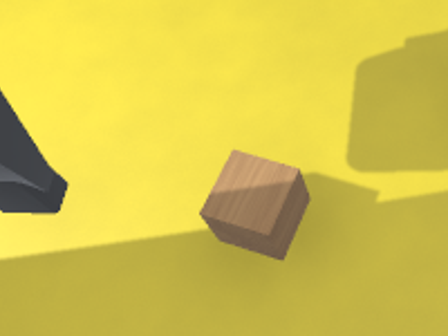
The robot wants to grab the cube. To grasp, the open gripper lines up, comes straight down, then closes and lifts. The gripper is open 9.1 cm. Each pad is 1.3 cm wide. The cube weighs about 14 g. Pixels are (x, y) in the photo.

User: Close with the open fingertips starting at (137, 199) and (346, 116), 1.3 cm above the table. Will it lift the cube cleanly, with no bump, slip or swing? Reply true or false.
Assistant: false
